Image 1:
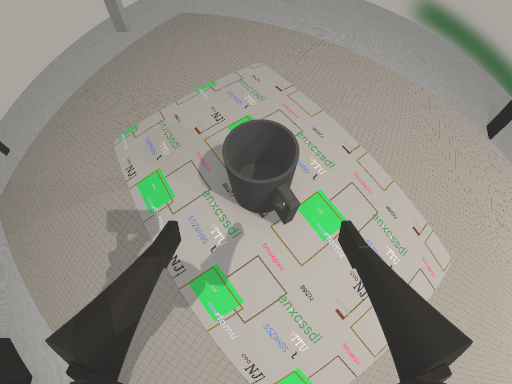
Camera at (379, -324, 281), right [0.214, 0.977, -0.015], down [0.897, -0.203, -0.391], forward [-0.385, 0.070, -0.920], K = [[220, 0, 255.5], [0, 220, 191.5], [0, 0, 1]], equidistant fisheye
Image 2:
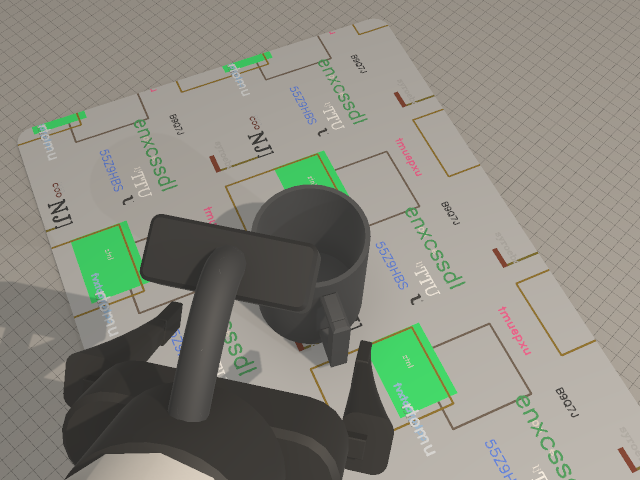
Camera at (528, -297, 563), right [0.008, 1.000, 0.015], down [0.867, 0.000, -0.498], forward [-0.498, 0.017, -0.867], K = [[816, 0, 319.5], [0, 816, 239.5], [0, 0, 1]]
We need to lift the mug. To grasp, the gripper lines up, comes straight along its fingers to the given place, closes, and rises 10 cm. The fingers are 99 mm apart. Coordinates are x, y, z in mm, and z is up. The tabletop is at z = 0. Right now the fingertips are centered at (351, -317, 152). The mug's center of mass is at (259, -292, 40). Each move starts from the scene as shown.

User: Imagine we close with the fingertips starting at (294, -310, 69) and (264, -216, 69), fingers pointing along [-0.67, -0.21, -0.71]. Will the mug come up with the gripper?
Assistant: Yes.

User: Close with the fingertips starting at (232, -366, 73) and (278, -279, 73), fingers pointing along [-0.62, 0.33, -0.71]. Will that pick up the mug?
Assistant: No

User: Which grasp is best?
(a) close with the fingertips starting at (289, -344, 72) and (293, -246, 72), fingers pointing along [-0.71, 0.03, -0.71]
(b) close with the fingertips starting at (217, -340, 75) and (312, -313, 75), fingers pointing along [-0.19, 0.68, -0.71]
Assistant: (a)

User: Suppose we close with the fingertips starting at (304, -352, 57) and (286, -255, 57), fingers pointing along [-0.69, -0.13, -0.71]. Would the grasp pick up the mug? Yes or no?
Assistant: Yes

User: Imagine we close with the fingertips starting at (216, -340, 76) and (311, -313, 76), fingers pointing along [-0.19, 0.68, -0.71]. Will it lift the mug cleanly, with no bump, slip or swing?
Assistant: No.

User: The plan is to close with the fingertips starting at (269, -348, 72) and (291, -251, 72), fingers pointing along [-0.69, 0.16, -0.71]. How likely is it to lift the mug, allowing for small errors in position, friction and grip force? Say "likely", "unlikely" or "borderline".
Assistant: likely

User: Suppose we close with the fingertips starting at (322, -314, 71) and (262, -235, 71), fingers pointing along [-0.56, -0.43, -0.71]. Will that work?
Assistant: Yes

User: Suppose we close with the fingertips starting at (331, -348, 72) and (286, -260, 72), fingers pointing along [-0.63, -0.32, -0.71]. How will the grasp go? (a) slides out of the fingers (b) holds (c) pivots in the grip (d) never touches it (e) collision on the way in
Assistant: b

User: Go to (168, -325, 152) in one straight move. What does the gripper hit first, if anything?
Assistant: Nothing
